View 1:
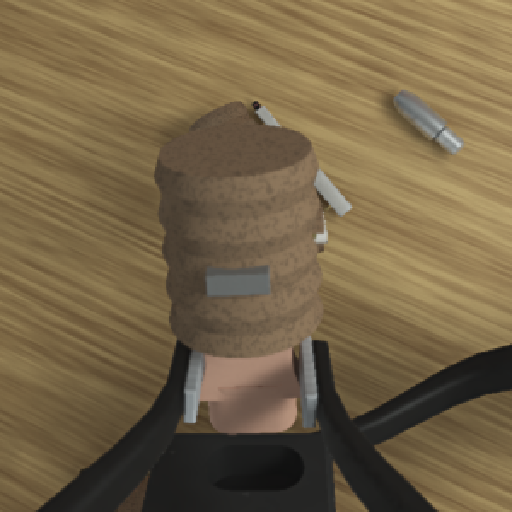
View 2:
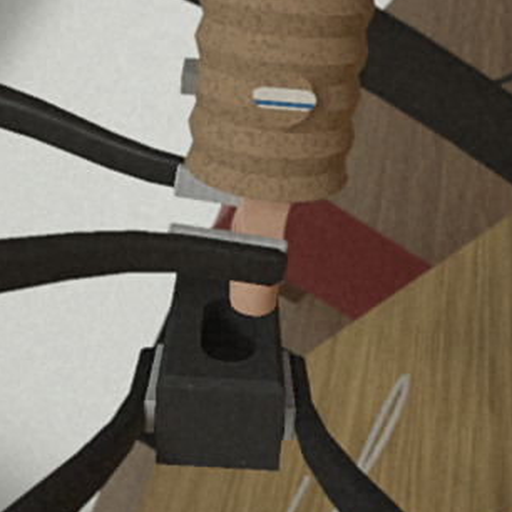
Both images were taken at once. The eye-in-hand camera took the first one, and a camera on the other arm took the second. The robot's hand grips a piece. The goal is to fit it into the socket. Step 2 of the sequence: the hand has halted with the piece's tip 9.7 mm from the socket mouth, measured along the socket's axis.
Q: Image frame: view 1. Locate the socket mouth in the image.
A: (254, 466)
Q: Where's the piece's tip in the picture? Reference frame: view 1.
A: (253, 418)
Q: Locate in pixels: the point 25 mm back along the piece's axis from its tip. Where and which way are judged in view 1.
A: (247, 323)
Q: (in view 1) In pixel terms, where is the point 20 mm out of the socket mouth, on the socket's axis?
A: (250, 396)
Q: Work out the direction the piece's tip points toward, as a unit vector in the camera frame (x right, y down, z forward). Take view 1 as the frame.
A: [0.05, 0.95, 0.29]
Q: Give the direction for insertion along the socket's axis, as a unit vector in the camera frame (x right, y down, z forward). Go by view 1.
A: [0.04, 0.94, 0.34]
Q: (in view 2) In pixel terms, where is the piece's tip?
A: (251, 289)
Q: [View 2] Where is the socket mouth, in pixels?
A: (229, 327)
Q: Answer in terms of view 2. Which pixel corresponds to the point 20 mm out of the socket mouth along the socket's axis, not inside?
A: (233, 245)
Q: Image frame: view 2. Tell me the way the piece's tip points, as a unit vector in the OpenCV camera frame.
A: [-0.09, 0.94, 0.33]
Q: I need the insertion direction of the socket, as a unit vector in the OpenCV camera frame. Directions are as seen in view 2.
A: [-0.04, 0.94, 0.35]
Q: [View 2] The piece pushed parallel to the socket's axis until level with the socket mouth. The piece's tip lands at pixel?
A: (249, 328)
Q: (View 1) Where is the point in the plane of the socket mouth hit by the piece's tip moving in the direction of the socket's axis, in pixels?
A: (255, 451)
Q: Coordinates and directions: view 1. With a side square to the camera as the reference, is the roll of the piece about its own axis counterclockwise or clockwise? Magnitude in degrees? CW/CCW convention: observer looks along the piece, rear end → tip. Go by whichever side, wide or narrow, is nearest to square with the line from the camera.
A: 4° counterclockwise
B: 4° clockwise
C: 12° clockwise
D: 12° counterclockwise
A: B
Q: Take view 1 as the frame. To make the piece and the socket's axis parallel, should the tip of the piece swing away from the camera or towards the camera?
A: away
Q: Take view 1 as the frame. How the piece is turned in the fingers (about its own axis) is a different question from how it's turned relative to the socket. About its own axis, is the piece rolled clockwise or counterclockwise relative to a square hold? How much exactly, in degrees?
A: 0°
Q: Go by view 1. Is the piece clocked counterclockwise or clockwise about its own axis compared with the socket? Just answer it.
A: counterclockwise
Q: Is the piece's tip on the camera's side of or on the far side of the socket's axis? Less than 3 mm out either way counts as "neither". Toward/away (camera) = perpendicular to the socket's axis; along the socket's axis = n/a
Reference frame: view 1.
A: far side
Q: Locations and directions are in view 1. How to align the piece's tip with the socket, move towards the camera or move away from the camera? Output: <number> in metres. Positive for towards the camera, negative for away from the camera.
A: +0.0042
